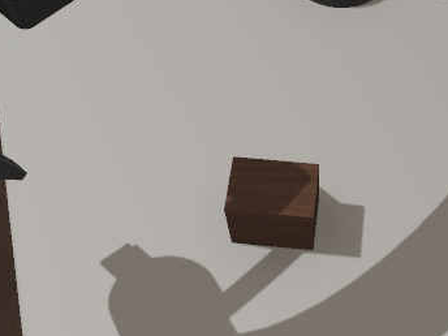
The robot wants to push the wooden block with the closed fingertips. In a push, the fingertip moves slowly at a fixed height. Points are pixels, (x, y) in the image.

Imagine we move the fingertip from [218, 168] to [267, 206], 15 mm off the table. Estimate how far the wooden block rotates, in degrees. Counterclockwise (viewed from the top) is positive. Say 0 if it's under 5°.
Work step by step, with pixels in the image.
In the image, it goes mostly right.
The center of mass is at [274, 204]. Projected to the push's height, it's at [274, 212].
The push's line passes through the center of mass.
Pushing right, through the center of mass, slides it with almost no turn.
Answer: 0
